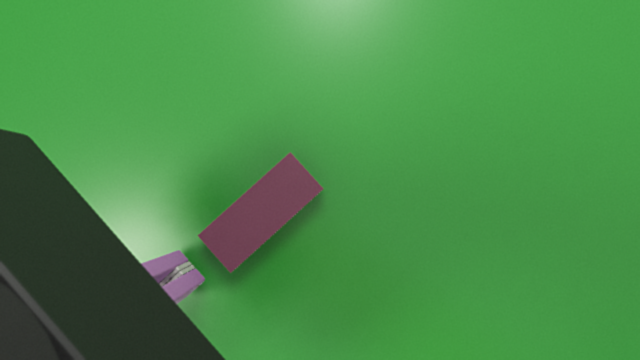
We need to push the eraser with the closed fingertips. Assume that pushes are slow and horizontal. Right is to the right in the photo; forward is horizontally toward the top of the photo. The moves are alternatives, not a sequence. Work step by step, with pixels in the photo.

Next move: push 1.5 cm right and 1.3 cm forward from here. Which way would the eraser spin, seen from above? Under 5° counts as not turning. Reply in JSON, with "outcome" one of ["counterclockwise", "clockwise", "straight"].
Center of mass: (262, 211)
Path: (182, 273) to (217, 241)
Looking along the push, its line passes 0.3 cm left of the center of mass.
That leaves almost no lever to turn it.
Answer: {"outcome": "straight"}

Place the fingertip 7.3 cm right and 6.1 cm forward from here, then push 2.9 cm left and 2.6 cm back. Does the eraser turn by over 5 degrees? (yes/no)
Center of mass: (262, 211)
Path: (353, 129) to (285, 191)
The line of the push goes through the center of mass.
That leaves almost no lever to turn it.
Answer: no

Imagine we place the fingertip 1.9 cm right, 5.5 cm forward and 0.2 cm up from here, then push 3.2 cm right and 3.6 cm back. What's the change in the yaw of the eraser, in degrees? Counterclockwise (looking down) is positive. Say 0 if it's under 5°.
Center of mass: (262, 211)
Path: (228, 144) to (304, 228)
Looking along the push, its line passes 0.9 cm left of the center of mass.
Pushing on the left turns it clockwise.
Answer: -59

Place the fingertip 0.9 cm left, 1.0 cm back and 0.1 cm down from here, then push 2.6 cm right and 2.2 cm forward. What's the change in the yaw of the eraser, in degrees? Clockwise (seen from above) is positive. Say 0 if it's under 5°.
Center of mass: (262, 211)
Path: (160, 297) to (221, 245)
The line of the push goes through the center of mass.
That leaves almost no lever to turn it.
Answer: 0

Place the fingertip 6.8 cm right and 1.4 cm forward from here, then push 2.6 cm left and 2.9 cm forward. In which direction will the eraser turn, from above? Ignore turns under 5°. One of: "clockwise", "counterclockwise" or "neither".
Center of mass: (262, 211)
Path: (341, 239) to (280, 172)
Looking along the push, its line passes 1.7 cm right of the center of mass.
Pushing on the right turns it counterclockwise.
Answer: counterclockwise
